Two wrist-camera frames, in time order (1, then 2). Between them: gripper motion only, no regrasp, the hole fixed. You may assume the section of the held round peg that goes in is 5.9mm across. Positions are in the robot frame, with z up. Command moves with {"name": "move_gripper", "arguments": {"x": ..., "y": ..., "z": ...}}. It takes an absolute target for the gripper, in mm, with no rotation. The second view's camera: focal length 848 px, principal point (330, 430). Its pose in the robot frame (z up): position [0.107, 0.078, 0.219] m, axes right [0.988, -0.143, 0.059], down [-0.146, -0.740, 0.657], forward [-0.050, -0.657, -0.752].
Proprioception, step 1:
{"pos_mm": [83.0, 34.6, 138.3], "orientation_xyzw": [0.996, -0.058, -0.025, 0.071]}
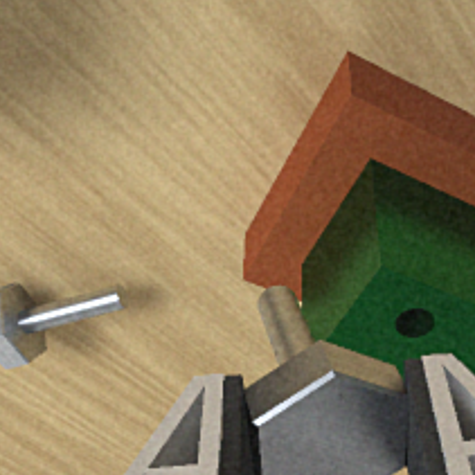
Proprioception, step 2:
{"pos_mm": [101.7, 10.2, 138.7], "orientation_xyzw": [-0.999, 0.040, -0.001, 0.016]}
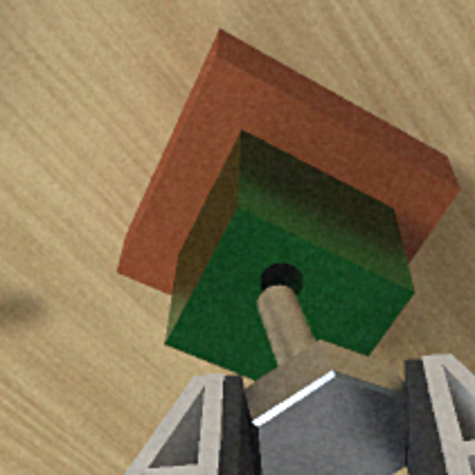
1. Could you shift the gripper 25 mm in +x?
{"name": "move_gripper", "arguments": {"x": 126.7, "y": 10.2, "z": 138.7}}
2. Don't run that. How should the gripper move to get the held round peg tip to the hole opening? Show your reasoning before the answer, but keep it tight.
Now at [101.7, 10.2, 138.7]
Move by [-0.7, -9.3, -21.4]
x: 101.7 - 0.7 = 101.0
y: 10.2 - 9.3 = 0.9
z: 138.7 - 21.4 = 117.3
Final answer: {"name": "move_gripper", "arguments": {"x": 101.0, "y": 0.9, "z": 117.3}}
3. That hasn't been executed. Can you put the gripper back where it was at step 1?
{"name": "move_gripper", "arguments": {"x": 83.0, "y": 34.6, "z": 138.3}}
